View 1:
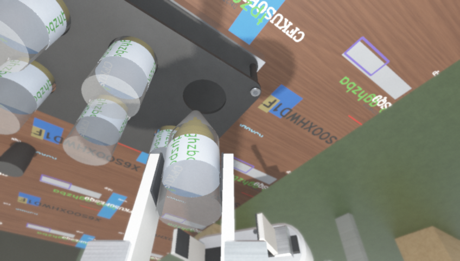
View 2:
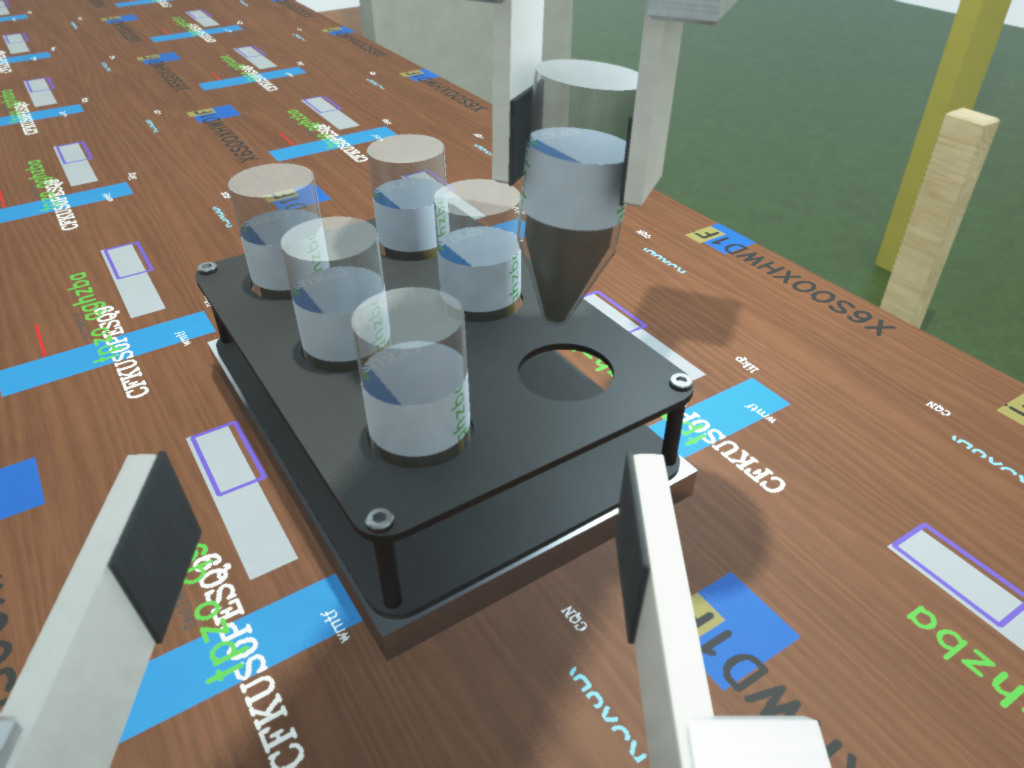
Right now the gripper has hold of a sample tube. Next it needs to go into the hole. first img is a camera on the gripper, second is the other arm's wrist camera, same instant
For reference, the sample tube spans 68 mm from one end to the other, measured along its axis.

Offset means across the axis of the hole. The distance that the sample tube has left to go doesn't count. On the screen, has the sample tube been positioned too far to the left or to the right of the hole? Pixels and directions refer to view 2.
It has been positioned too far to the left.
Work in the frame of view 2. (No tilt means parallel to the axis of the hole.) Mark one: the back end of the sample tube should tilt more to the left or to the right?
left
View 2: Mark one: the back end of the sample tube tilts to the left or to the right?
right
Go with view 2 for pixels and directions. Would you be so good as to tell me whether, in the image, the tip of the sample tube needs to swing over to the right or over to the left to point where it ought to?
It needs to swing 5.8° over to the right.
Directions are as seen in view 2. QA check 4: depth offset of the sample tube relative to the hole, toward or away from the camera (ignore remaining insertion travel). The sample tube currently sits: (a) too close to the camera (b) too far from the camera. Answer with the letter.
b
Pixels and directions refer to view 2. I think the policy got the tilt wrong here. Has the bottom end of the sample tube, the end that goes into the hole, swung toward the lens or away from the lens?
toward
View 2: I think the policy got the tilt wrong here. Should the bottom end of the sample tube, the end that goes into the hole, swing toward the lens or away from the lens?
away
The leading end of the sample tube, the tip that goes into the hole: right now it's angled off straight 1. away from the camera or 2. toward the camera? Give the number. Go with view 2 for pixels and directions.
2
